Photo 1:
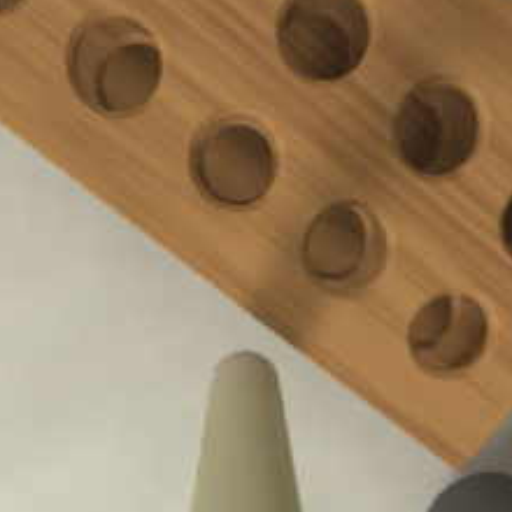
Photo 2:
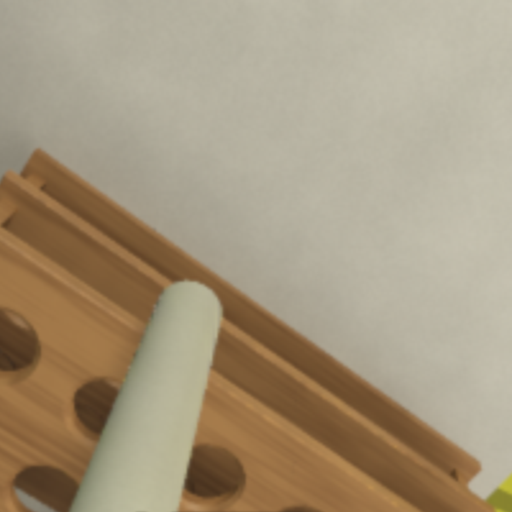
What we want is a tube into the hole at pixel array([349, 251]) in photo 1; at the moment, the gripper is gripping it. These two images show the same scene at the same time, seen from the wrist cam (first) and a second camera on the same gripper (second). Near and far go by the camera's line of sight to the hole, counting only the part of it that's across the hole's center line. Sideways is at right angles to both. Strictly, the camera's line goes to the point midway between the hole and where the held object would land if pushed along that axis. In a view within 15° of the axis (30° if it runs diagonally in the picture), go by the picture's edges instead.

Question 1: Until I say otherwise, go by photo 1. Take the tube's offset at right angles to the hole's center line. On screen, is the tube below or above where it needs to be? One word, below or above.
below

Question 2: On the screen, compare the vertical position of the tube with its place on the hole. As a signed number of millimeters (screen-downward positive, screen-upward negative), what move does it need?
-19 mm

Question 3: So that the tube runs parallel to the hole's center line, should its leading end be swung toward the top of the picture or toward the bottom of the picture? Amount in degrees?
0 deg

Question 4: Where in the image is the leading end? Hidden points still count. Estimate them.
(245,383)

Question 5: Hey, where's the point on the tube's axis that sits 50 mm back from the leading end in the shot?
(246,495)

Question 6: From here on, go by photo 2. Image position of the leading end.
(189,310)

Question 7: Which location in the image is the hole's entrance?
(104,414)

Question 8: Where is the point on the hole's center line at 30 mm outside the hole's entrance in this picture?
(64,508)

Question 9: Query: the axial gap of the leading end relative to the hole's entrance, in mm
2 mm

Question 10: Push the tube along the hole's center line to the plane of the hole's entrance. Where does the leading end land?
(190,306)

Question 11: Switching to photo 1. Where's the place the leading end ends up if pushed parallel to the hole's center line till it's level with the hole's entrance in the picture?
(245,380)

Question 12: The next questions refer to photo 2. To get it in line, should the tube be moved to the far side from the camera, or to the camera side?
To the far side from the camera, 24 mm.

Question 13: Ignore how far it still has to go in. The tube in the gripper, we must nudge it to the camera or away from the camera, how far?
Away from the camera, 24 mm.
